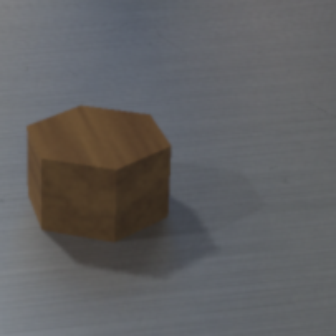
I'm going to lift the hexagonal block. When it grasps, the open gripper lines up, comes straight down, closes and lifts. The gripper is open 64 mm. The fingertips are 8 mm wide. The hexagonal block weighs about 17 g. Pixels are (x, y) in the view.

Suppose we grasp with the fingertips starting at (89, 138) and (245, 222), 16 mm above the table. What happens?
A finger hits the hexagonal block on the way in.
